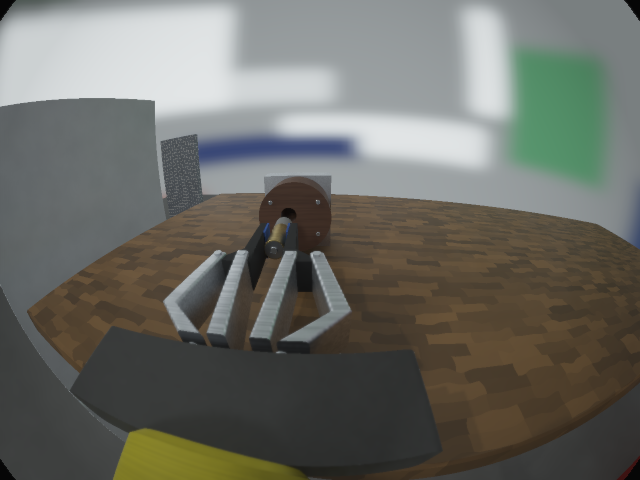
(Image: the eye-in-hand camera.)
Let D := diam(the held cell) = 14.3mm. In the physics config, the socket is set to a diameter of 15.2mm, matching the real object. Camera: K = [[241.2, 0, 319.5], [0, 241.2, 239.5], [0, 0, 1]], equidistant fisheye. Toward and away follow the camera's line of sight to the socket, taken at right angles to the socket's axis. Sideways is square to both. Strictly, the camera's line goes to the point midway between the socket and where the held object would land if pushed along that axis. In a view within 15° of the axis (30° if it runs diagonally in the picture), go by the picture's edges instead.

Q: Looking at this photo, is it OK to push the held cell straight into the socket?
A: Yes. It's lined up and straight, so guide it straight in.
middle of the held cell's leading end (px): (284, 224)
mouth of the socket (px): (288, 215)
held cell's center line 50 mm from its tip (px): (274, 250)
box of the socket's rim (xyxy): [280, 207, 296, 222]
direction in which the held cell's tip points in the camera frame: [0.00, -0.39, 0.92]

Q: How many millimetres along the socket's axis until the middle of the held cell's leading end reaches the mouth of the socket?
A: Can't tell exactly at this size: probably 7 to 31 mm. A closer look would help.
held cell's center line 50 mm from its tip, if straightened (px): (274, 250)
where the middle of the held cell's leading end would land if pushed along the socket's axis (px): (288, 215)
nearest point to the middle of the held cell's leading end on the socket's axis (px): (284, 224)
